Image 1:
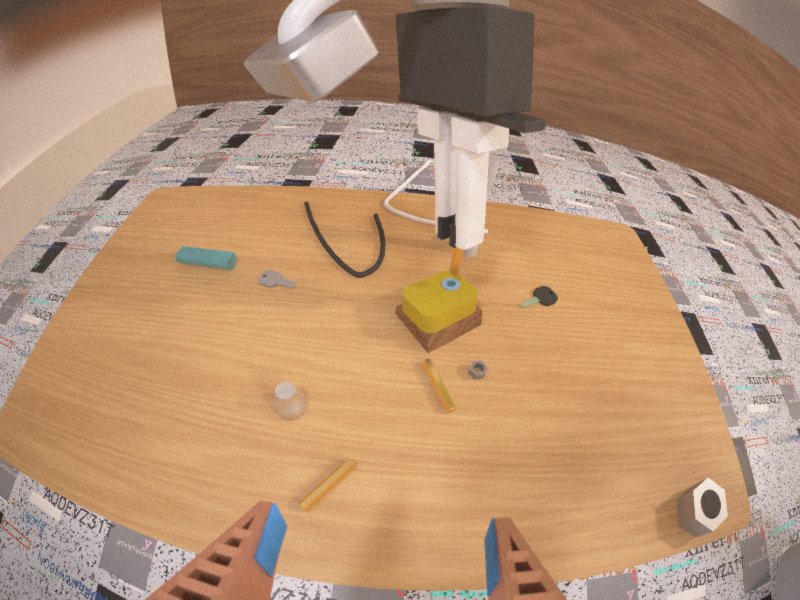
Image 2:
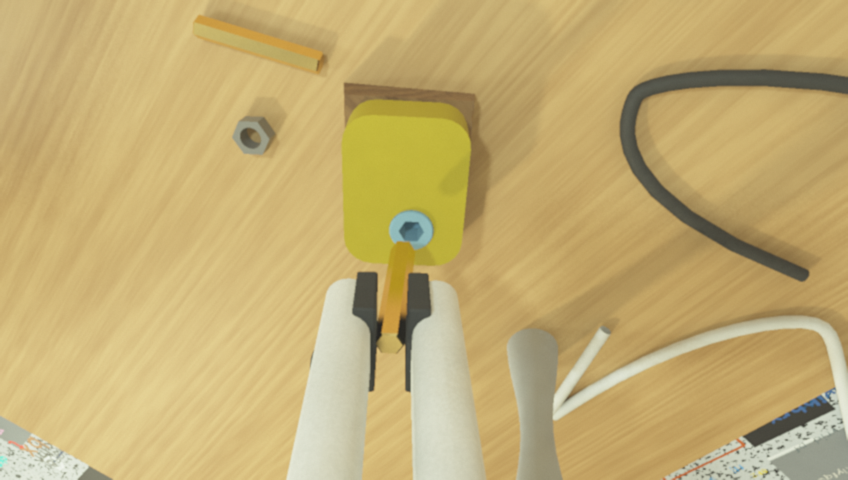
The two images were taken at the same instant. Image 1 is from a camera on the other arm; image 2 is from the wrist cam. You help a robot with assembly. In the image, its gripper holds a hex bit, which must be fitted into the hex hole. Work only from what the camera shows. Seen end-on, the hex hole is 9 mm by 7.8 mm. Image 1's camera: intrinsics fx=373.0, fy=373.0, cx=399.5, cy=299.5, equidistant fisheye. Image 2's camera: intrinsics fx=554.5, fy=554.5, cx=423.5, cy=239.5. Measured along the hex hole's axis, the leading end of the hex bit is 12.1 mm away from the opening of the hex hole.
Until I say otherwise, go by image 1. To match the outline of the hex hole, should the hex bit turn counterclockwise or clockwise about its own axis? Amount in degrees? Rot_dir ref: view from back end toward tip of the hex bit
0°
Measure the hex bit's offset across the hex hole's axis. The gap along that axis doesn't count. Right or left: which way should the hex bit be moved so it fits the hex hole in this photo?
left
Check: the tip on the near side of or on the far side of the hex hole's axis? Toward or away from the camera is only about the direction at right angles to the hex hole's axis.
near side
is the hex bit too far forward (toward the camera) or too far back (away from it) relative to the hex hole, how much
too far forward, 1.6 mm
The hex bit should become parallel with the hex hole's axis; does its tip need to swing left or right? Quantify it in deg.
3° right
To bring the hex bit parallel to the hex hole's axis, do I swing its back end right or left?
left
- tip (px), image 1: [454, 273]
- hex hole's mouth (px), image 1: [451, 283]
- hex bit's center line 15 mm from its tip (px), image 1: [456, 257]
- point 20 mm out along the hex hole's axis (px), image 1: [453, 263]
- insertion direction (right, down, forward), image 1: [0.01, 0.75, 0.66]
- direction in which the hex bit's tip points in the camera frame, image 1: [-0.05, 0.74, 0.67]
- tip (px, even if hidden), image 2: [403, 249]
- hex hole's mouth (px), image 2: [411, 231]
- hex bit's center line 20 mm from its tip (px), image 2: [397, 286]
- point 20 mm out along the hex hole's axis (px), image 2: [409, 262]
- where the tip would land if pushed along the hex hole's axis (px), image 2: [404, 231]
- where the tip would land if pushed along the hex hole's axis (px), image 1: [452, 284]
